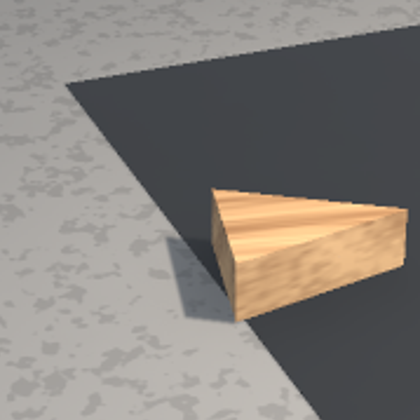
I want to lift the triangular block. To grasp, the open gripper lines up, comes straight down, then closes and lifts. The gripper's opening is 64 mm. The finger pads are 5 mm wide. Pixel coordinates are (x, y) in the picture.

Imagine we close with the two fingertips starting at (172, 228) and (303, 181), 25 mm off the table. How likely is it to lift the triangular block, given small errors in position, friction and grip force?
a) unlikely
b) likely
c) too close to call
c
